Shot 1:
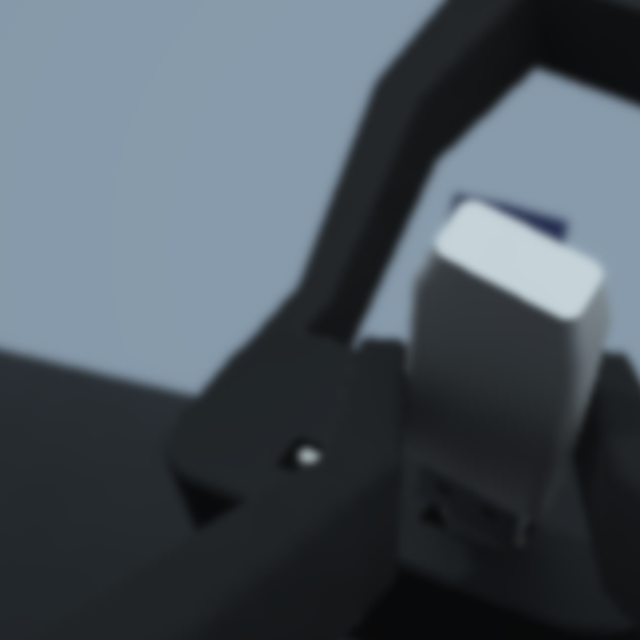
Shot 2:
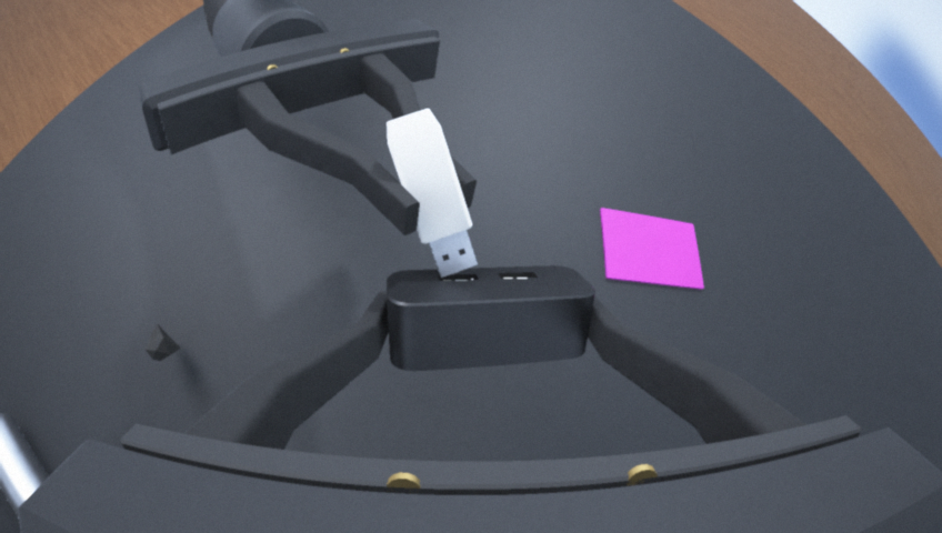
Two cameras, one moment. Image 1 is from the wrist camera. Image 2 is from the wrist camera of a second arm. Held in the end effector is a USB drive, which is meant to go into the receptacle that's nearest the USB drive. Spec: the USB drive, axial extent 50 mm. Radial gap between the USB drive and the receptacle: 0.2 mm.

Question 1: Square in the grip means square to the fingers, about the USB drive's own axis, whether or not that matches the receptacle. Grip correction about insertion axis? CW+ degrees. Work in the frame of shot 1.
-28°
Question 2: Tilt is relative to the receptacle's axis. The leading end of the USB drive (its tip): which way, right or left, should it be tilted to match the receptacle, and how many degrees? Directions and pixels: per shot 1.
Right, 9°
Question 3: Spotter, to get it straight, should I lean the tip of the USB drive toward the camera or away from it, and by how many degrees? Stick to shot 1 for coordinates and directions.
Toward the camera, 18°
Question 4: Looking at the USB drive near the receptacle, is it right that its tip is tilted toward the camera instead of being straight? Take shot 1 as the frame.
No
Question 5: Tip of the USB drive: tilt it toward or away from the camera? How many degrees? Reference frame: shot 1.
Toward, 18°
